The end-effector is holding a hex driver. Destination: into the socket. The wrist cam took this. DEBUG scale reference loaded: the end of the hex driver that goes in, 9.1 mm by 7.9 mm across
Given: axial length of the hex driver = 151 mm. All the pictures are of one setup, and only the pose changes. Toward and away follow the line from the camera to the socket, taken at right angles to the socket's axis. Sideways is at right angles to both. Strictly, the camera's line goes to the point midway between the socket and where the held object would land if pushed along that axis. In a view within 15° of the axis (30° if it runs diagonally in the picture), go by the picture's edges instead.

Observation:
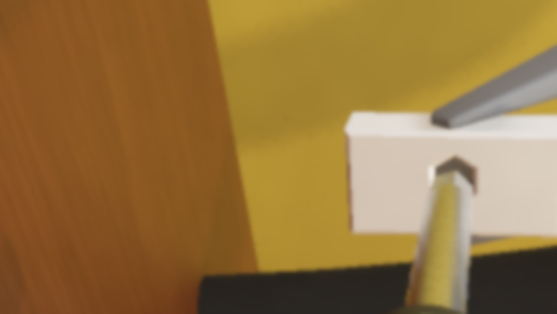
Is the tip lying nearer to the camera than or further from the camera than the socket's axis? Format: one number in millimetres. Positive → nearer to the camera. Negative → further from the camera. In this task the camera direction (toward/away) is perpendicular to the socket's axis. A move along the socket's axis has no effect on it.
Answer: 2.2

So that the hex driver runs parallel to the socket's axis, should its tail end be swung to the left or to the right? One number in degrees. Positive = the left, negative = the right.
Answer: 0.0

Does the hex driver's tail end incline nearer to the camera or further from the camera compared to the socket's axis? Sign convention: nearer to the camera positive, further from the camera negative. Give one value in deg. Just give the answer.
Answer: 0.0
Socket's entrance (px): (453, 180)
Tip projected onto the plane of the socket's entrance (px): (453, 169)

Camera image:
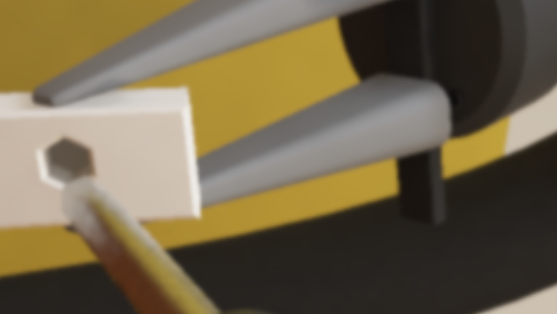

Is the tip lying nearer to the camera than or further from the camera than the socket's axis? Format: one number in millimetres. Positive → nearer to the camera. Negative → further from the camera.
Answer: -1.8

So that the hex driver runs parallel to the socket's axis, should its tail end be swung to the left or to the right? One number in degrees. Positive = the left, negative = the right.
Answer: 15.5
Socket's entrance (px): (67, 164)
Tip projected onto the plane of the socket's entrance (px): (87, 180)

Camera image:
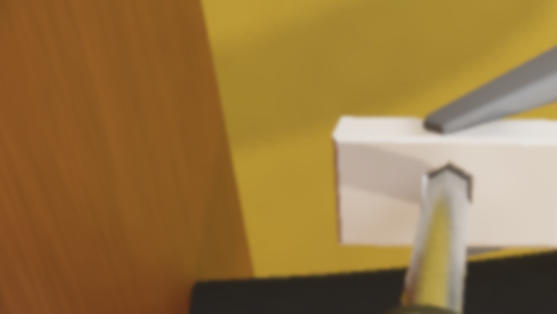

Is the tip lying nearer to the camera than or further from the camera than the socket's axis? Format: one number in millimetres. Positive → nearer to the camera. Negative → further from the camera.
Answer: 0.0

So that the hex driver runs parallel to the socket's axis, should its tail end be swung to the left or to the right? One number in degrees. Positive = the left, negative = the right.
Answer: 0.0

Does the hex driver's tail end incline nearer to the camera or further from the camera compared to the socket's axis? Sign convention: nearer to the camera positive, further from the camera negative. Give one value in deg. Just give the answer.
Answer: 0.0
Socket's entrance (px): (447, 189)
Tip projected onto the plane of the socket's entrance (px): (447, 189)

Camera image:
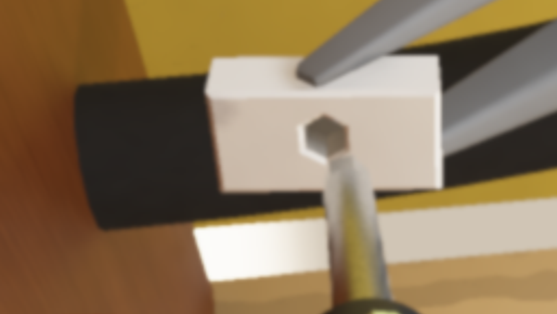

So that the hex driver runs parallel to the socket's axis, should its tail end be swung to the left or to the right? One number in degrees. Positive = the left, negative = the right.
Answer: 2.6

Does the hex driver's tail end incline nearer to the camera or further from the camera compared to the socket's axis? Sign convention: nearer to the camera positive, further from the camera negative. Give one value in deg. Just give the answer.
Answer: 12.8
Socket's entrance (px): (324, 139)
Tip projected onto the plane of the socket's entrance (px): (347, 141)

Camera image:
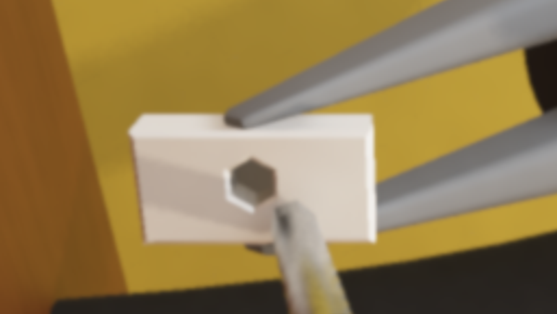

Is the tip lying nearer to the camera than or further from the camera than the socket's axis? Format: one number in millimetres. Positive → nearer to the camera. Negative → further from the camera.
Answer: -3.6

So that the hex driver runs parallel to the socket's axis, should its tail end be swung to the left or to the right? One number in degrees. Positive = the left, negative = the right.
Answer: 7.3

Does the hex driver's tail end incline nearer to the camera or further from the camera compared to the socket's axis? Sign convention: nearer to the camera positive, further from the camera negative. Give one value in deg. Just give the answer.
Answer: 4.5
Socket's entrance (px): (251, 184)
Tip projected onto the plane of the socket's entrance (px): (293, 218)

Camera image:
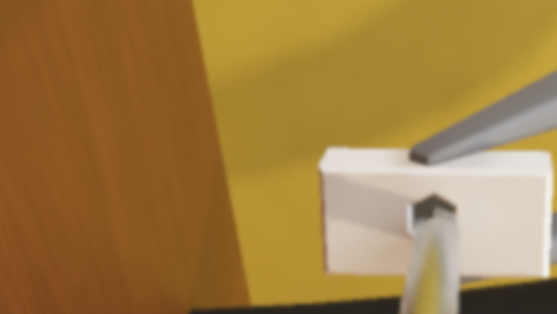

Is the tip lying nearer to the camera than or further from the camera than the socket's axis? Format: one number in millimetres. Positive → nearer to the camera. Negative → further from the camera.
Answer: -1.1

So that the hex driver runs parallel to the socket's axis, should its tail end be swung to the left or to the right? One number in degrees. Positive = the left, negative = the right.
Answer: 0.5

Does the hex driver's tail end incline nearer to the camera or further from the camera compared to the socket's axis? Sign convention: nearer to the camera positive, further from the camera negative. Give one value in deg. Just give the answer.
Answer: 2.1
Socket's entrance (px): (432, 219)
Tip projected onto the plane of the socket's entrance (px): (439, 225)

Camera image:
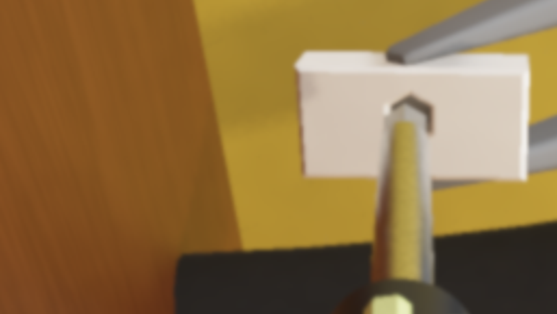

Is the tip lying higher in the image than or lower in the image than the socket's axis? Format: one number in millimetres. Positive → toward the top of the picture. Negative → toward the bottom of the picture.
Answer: 1.5

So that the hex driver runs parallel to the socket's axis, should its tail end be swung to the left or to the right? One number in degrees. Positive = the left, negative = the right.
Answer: 3.4

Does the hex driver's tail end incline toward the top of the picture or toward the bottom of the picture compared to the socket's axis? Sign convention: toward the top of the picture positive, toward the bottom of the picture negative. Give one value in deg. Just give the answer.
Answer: -5.9
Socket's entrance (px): (409, 120)
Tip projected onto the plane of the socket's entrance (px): (409, 112)

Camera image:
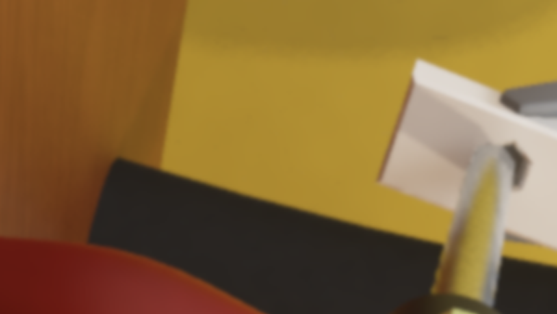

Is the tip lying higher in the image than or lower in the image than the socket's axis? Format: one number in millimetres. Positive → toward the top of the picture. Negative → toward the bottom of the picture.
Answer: 1.2

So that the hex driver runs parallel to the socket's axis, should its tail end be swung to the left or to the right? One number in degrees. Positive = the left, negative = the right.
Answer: -3.6

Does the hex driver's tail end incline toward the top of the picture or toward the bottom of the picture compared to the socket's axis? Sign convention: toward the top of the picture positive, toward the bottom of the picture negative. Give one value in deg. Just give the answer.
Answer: -2.6
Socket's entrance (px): (503, 167)
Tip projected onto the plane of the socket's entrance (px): (491, 161)
